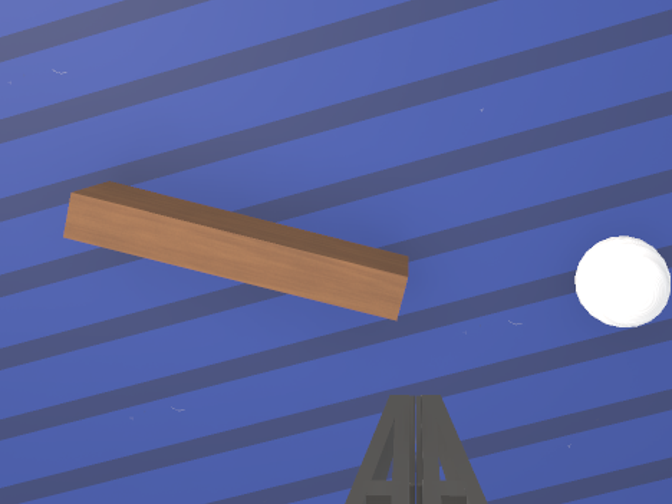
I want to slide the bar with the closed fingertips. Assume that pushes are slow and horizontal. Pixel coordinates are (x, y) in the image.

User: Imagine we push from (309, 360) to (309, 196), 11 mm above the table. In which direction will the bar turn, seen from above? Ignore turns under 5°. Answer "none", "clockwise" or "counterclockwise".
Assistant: counterclockwise
